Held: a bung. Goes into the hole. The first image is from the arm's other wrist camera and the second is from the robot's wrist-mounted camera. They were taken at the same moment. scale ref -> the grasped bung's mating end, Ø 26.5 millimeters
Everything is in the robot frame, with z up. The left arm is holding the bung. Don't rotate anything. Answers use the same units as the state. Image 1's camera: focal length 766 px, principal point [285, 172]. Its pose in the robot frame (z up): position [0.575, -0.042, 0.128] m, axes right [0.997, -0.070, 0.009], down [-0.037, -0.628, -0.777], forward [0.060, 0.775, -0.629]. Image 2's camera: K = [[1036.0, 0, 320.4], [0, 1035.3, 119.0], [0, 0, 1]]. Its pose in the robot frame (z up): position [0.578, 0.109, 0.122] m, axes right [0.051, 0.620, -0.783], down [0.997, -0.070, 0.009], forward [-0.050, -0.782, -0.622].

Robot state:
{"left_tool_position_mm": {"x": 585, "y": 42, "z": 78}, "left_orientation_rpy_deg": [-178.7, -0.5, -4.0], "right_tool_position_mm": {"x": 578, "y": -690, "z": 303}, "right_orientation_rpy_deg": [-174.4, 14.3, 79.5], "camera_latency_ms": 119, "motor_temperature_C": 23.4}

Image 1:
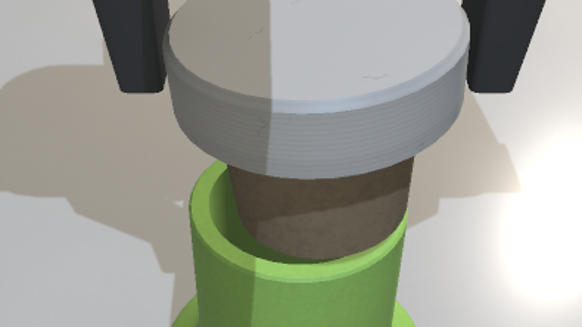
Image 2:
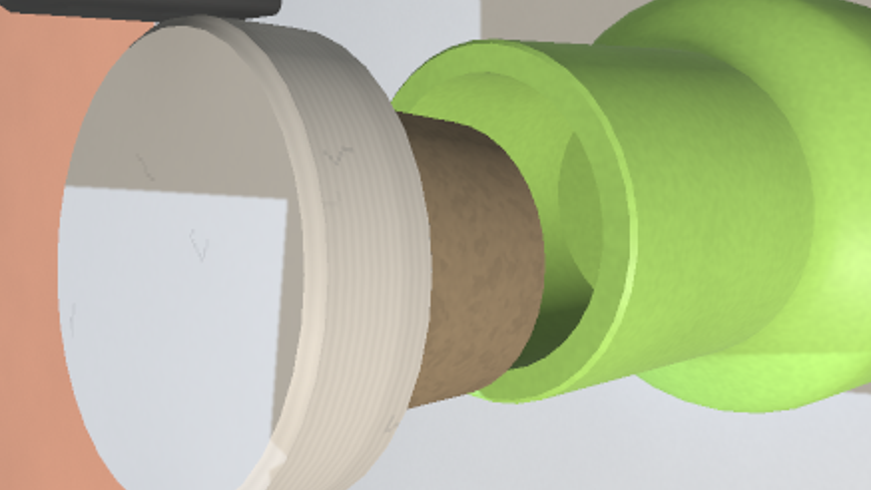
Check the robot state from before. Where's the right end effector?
{"x": 578, "y": -690, "z": 303}

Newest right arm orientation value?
[-174.4, 14.3, 79.5]

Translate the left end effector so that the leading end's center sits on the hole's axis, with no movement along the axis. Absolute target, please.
{"x": 582, "y": 45, "z": 78}

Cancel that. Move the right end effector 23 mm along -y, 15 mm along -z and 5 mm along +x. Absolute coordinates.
{"x": 583, "y": -713, "z": 288}
